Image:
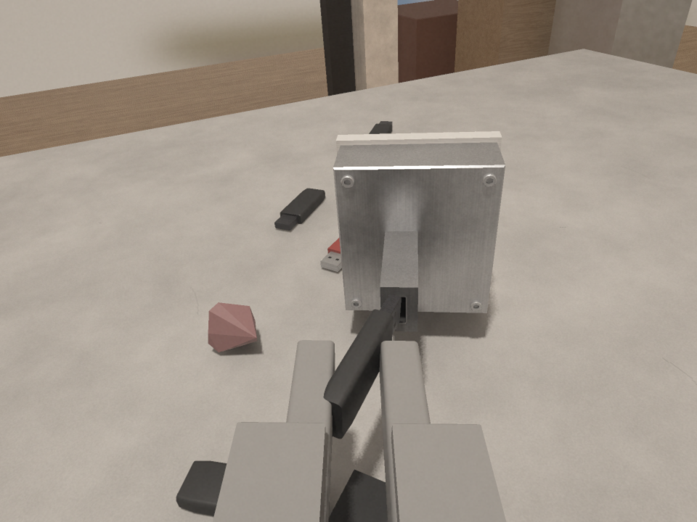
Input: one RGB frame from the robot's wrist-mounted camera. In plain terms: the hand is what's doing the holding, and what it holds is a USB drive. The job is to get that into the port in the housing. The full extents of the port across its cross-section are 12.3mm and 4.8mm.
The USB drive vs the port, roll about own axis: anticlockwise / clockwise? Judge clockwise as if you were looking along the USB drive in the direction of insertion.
Clockwise
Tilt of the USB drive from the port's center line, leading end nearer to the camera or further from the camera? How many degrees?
1 degree nearer
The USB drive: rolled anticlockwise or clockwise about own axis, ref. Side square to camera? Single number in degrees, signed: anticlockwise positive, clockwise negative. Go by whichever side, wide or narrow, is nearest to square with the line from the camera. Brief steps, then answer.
Across its leading end, its midline runs from (388, 306) to (400, 309)
Square to the camera, that would run from (389, 304) to (400, 310)
So it's rolled about 19° anticlockwise
=> 19
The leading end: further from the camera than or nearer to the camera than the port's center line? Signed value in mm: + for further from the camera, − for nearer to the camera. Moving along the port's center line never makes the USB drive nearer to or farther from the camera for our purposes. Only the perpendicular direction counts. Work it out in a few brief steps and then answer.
Leading end at (394, 307), port at (399, 310)
Gap along the axis ≈ 2.2 mm
Pushed straight in, it lands at (394, 303)
Its miss has a component of 6.0 px nearer to the camera
Scale that way ≈ 2.12 px/mm
Offset = 6.0 / 2.12 = 2.8 mm
=> -2.8
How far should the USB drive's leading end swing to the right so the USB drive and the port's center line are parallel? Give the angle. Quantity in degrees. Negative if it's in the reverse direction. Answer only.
-18
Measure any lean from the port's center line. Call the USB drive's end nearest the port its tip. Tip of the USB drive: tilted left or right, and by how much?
Right by 18°
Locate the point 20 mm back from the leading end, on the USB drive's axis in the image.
(373, 344)
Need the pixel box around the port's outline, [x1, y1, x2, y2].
[392, 296, 405, 322]
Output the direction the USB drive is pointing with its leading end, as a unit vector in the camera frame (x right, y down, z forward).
[0.41, -0.54, 0.73]
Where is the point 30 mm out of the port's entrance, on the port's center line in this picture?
(396, 371)
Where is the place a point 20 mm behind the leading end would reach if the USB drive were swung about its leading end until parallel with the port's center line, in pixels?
(392, 347)
